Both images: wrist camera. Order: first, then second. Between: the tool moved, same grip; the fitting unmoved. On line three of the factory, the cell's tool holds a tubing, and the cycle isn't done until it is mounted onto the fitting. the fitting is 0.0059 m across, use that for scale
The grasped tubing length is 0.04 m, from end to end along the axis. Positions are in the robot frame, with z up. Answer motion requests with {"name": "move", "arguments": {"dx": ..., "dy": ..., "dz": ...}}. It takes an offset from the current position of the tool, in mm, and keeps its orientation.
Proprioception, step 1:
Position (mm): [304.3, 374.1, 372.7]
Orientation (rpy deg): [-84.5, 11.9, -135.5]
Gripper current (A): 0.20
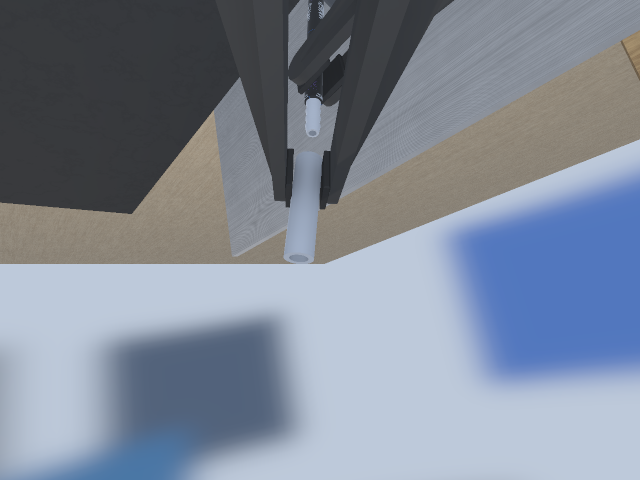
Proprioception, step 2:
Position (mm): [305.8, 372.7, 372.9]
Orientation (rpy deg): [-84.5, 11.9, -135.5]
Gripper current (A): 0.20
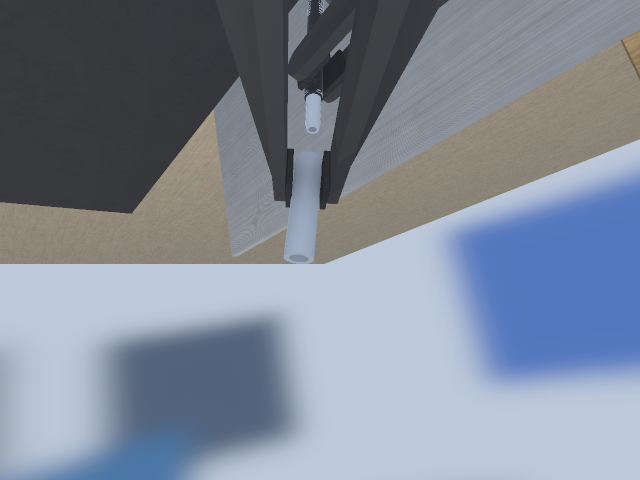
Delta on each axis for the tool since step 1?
[1.5, -1.4, 0.2]

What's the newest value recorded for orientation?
[-84.5, 11.9, -135.5]

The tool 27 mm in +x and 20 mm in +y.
{"name": "move", "arguments": {"dx": 27.0, "dy": 20.0, "dz": 0.0}}
